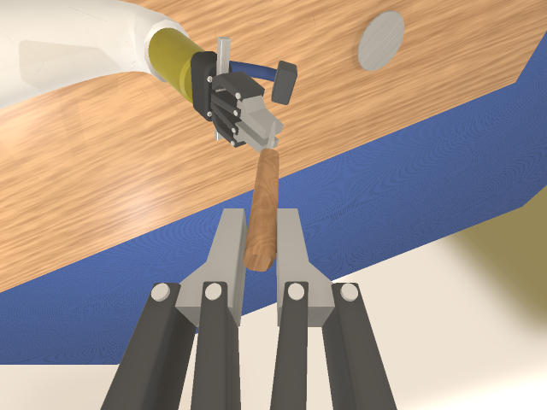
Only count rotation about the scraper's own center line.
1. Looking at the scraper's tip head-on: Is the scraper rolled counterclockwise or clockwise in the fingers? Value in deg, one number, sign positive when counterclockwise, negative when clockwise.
14
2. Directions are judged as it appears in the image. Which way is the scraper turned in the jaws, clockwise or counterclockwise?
clockwise
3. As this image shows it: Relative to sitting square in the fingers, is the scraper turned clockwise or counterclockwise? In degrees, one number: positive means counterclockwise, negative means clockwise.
-14
